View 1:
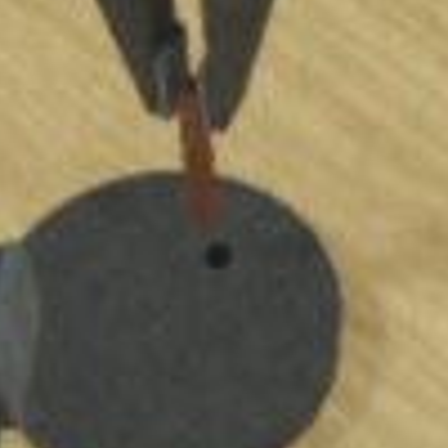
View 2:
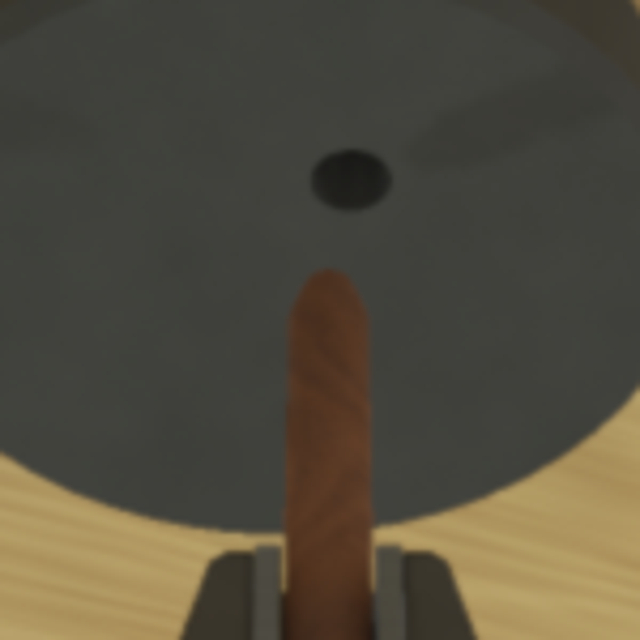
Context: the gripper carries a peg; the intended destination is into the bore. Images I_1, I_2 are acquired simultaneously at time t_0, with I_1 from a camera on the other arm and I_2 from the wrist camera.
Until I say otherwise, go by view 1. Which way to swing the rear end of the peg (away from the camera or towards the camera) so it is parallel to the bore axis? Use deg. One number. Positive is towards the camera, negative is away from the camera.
3.6
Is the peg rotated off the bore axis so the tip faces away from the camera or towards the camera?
towards
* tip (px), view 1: x=204, y=223
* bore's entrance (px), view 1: x=217, y=255
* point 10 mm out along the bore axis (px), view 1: x=214, y=231
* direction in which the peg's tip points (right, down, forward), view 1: [-0.02, 0.62, 0.79]
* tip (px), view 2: x=328, y=287
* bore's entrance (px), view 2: x=350, y=181
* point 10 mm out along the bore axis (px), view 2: x=352, y=256
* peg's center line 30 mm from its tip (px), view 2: x=328, y=540
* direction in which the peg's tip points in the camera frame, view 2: [0.00, -0.79, 0.61]
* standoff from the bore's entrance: 13.1 mm
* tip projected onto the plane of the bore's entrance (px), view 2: x=327, y=187
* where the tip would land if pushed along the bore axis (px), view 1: x=208, y=255
